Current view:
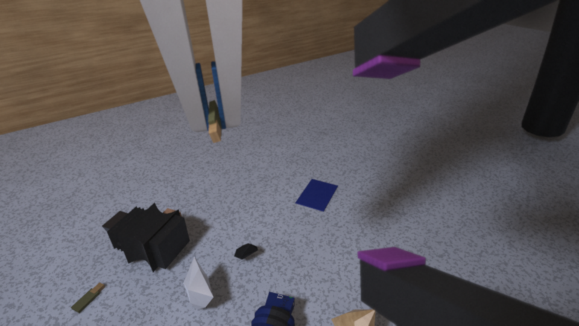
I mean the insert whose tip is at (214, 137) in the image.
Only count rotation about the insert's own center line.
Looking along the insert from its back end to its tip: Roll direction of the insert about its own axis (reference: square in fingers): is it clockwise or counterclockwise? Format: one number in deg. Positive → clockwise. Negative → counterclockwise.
12
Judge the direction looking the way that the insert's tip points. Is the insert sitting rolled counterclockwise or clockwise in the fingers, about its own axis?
clockwise
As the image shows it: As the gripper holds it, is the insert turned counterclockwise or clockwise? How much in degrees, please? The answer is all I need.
12° counterclockwise
